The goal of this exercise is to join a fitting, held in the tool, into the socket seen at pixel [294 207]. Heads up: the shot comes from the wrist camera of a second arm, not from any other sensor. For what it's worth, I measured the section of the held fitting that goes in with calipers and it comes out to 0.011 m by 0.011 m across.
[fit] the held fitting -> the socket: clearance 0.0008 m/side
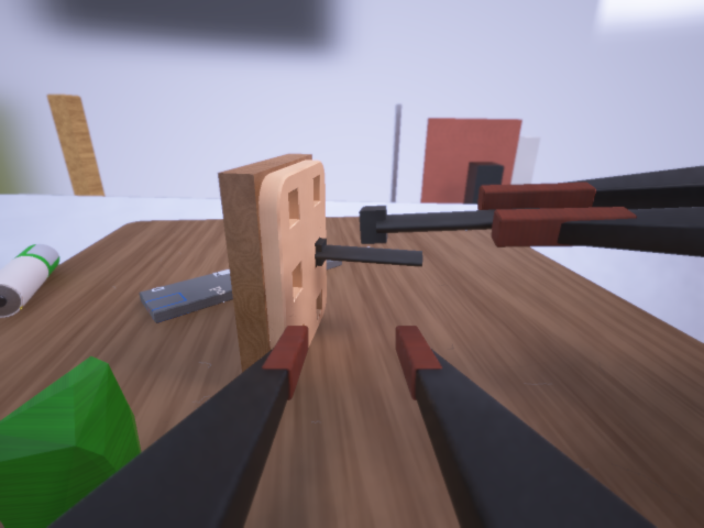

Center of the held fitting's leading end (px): (361, 224)
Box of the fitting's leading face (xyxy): [358, 207, 363, 243]
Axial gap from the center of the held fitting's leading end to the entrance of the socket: 27.1 mm
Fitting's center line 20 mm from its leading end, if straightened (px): (421, 228)
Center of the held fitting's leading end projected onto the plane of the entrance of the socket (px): (284, 220)

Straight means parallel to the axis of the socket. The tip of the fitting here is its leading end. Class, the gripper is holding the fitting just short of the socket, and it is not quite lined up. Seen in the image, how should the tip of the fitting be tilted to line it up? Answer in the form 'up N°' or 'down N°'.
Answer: up 6°

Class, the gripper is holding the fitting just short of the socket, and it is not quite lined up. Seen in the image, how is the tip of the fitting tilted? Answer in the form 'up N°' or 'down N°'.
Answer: down 6°

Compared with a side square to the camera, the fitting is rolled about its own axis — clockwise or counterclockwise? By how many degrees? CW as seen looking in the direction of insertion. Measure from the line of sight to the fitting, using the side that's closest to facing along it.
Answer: 11 deg counterclockwise

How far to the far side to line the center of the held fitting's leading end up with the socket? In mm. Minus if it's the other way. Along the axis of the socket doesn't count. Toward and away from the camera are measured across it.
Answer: 10.9

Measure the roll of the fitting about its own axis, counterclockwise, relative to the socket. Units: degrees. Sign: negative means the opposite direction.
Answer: -4

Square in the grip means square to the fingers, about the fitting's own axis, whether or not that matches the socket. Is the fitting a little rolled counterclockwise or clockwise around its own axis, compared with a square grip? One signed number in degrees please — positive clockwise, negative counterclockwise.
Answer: 12

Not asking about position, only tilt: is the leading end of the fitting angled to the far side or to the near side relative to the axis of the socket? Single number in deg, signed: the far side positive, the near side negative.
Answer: 0
